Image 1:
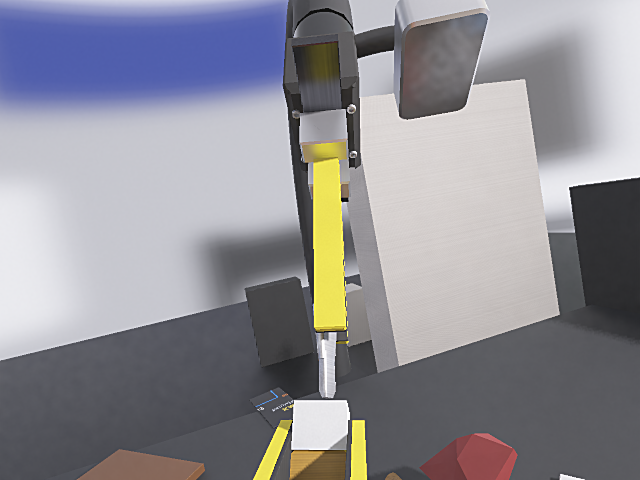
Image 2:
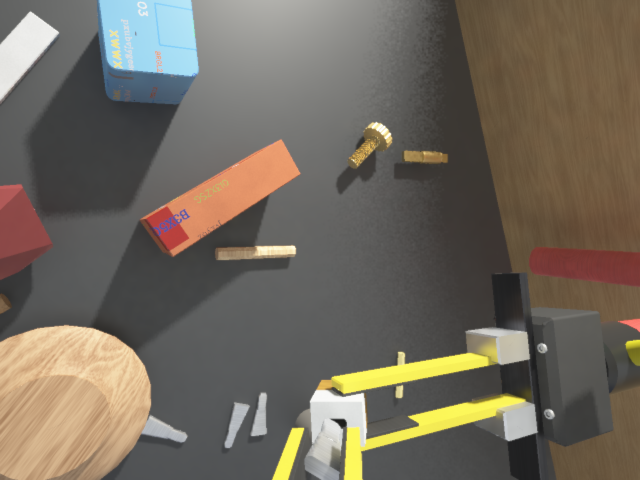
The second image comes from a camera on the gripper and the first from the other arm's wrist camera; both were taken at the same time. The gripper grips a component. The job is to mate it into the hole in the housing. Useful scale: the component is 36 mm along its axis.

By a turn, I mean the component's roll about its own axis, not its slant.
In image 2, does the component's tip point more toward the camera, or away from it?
Away

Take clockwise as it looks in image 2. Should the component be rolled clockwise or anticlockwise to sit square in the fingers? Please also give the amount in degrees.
Anticlockwise, 31.1 degrees

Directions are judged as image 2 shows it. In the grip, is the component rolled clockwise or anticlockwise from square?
Clockwise

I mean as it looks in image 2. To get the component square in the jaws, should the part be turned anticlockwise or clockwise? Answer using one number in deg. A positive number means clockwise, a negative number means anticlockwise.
-31.1

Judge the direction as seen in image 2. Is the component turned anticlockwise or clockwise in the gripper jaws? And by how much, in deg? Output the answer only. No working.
Clockwise, 31.1 degrees
